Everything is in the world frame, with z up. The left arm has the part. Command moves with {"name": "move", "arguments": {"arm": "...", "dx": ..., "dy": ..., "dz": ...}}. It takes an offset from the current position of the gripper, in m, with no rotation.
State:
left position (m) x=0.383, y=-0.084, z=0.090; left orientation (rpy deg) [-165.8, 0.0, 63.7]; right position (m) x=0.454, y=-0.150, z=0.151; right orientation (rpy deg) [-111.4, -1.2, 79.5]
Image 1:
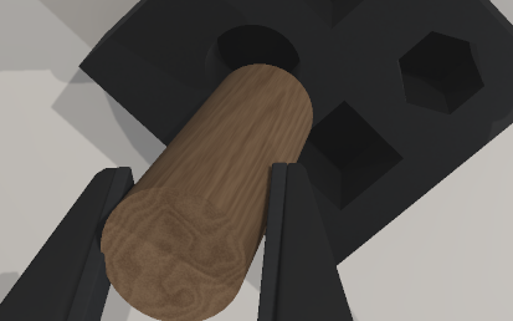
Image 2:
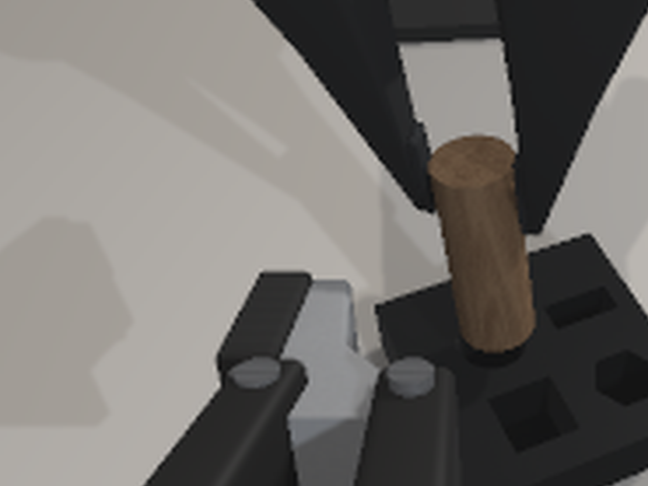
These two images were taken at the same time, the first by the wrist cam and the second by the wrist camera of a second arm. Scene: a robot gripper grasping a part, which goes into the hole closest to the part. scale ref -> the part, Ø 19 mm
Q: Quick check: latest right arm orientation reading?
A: [-111.4, -1.2, 79.5]

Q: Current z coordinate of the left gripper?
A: 0.090

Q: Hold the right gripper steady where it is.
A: {"name": "move", "arguments": {"arm": "right", "dx": 0.000, "dy": 0.000, "dz": 0.000}}
